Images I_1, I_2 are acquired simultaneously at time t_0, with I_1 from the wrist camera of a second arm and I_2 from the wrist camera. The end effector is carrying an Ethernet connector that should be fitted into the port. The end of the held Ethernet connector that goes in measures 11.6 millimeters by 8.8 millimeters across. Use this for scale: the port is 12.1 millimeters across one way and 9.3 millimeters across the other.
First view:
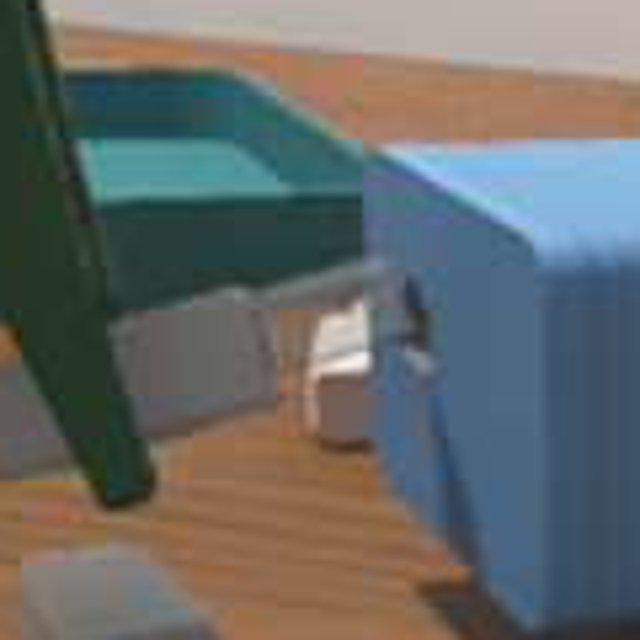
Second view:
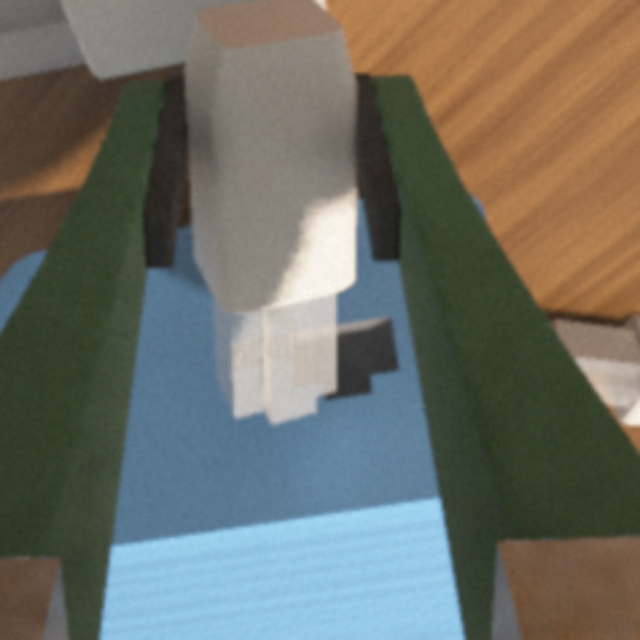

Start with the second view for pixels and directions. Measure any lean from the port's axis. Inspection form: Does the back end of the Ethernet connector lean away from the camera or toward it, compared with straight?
The back end leans 15° away from the camera.
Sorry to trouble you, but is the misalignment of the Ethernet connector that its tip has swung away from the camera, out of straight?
No
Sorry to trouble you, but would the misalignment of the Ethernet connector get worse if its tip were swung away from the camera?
No
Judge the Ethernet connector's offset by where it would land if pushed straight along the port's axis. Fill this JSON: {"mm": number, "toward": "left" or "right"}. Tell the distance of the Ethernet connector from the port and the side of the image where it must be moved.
{"mm": 8, "toward": "right"}
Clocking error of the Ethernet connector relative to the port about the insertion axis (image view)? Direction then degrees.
CCW 19 deg
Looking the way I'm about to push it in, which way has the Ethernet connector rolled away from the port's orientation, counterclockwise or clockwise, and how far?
Counterclockwise, 19°.
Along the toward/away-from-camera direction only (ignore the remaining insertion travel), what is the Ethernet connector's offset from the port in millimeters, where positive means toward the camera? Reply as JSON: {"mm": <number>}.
{"mm": 3}
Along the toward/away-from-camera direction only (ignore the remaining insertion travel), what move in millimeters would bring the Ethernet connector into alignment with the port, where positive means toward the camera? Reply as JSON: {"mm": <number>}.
{"mm": -3}
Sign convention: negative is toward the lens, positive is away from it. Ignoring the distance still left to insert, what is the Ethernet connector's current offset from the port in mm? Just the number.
-3
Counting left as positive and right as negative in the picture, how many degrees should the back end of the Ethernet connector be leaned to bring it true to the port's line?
13°
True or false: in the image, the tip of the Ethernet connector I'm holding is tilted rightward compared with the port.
False
